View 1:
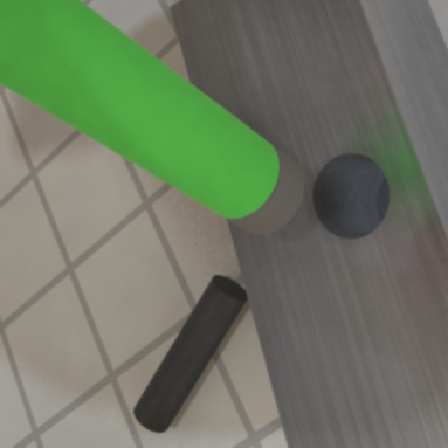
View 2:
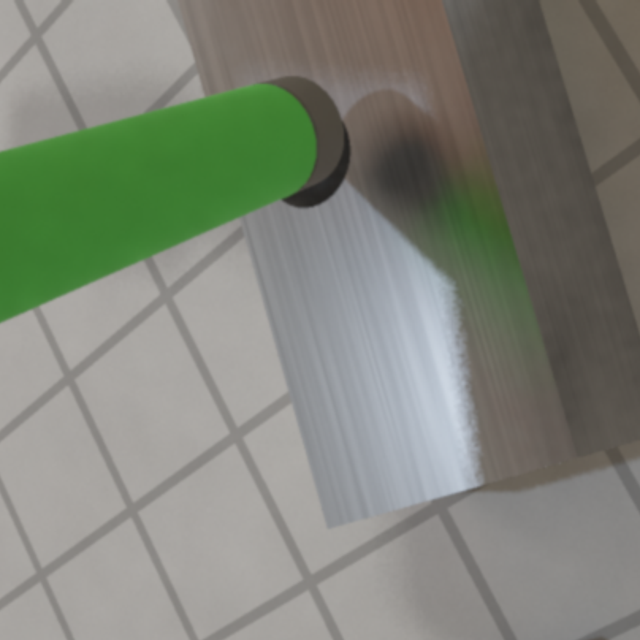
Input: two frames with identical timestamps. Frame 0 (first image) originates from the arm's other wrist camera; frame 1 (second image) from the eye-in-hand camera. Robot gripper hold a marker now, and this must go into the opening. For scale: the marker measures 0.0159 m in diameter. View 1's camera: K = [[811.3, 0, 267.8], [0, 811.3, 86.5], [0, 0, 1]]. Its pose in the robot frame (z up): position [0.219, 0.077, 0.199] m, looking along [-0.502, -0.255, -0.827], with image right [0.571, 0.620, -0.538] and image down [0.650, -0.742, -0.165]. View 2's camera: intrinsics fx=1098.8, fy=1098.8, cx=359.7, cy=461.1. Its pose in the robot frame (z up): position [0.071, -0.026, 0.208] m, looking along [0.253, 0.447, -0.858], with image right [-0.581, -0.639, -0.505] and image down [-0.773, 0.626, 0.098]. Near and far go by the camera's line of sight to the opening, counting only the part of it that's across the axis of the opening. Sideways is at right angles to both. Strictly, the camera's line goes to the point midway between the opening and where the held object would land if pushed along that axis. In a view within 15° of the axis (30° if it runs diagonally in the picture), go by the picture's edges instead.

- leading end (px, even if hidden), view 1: [271, 196]
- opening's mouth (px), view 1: [350, 195]
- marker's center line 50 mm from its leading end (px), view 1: [86, 71]
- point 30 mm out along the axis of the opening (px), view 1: [270, 186]
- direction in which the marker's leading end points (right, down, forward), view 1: [0.55, 0.46, 0.70]
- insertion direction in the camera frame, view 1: [0.54, 0.17, 0.83]
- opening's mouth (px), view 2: [306, 155]
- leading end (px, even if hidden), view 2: [299, 130]
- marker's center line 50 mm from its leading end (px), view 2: [84, 206]
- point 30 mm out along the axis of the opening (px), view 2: [190, 125]
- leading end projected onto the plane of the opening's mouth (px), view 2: [352, 146]
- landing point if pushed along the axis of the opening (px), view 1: [311, 200]

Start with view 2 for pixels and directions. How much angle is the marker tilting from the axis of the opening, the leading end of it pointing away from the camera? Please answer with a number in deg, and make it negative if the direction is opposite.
+8

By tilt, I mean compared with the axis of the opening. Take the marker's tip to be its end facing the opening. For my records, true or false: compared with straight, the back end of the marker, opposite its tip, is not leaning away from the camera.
True

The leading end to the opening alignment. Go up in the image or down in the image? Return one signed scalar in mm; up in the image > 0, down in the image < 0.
-3.3

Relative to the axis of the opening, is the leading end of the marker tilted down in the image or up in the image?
up

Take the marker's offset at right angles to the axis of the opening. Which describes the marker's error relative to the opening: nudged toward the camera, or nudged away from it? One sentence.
It's nudged toward the camera.

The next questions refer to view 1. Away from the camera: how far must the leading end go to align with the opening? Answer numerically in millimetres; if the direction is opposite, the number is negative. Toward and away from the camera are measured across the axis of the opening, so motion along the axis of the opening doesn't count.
-8.8

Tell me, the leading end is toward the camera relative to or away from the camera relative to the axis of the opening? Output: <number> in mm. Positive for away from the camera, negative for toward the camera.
+8.8
